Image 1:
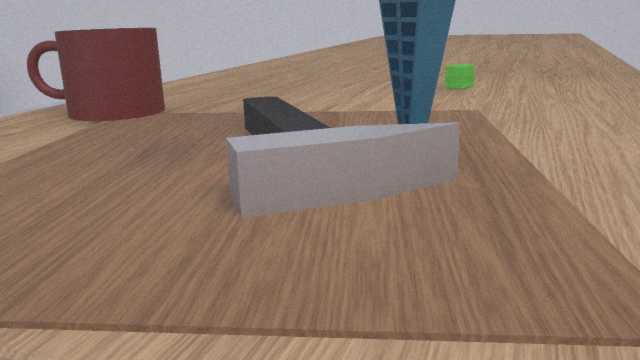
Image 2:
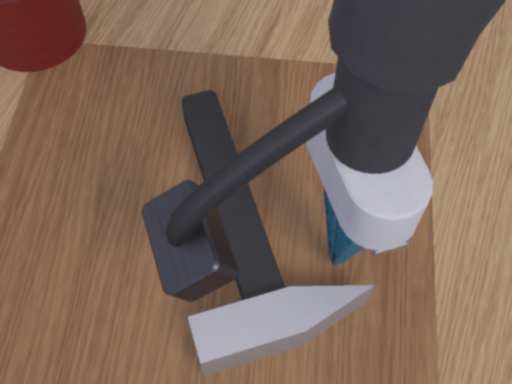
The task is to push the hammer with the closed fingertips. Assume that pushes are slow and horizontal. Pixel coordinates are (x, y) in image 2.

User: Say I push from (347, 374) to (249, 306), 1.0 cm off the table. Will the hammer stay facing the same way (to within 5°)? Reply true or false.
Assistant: true
